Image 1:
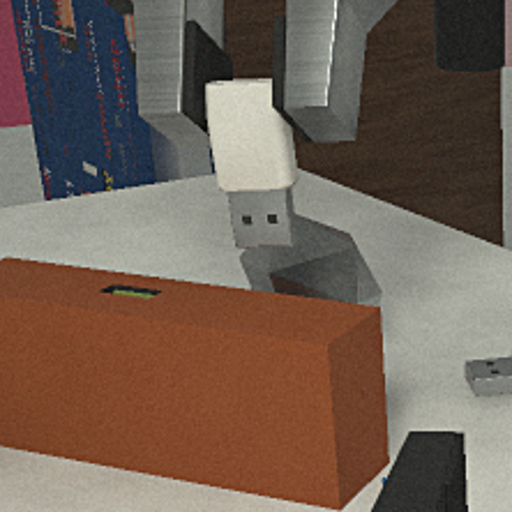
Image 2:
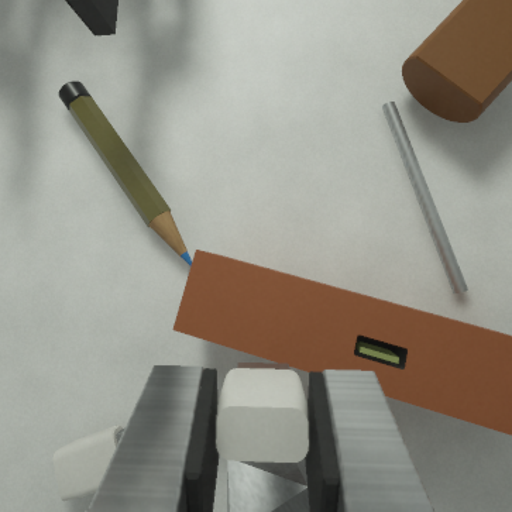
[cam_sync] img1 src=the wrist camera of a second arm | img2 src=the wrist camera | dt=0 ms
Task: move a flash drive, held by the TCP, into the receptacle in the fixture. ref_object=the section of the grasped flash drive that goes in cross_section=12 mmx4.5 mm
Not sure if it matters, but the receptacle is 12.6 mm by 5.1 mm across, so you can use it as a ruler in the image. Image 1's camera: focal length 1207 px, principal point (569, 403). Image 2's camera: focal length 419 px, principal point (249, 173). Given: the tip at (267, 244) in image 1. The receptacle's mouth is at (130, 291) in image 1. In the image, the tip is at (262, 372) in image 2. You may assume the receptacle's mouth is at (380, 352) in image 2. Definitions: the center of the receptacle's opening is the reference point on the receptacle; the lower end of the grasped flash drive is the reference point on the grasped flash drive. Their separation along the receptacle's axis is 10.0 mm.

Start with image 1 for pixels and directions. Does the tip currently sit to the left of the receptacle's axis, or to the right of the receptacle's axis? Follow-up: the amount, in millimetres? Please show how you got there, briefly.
Tip at (267, 244), receptacle at (130, 291)
Gap along the axis ≈ 10.0 mm
Pushed straight in, it lands at (271, 290)
Its miss has a component of 140.2 px to the right
Scale that way ≈ 5.0 px/mm
Offset = 140.2 / 5.0 = 28.0 mm
Final answer: Right, 28.0 mm
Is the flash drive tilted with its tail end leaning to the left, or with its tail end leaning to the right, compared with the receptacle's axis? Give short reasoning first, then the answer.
Tip at (267, 244)
30 mm back along its center line: (245, 95)
If it were straight, that would be at (253, 96)
The difference has a component of 7.0 px to the left
At about 5.25 px/mm, that's 7.0 / 5.25 = 1.3 mm
Its tail end leans asin(1.3 / 30) = 2° that way, so its tip points to the right
Final answer: Left
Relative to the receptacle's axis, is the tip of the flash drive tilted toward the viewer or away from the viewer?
Toward
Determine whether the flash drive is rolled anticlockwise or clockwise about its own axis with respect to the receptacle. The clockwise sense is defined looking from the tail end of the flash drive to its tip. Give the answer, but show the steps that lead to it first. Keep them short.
Across its tip, its midline runs from (239, 245) to (295, 243)
Matched to the receptacle, that would run from (242, 243) to (292, 245)
So it's rolled about 14° anticlockwise
Final answer: Anticlockwise
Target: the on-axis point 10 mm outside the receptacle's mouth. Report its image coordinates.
(123, 244)
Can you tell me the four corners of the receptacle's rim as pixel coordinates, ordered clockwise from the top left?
(97, 291), (113, 284), (164, 291), (148, 298)
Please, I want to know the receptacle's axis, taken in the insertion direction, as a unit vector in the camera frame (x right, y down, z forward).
[-0.01, 0.91, 0.42]
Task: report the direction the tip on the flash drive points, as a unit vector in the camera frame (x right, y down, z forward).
[0.05, 0.93, 0.36]
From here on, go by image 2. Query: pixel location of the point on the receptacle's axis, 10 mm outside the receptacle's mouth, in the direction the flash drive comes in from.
(389, 360)
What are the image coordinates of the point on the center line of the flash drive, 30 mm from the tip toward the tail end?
(262, 427)
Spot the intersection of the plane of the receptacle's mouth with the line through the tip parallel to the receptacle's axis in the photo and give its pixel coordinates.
(265, 363)
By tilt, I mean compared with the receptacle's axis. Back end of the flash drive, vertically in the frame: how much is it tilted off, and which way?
3°, down
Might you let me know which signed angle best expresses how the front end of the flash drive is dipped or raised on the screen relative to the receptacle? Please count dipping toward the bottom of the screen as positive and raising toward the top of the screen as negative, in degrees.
-3°
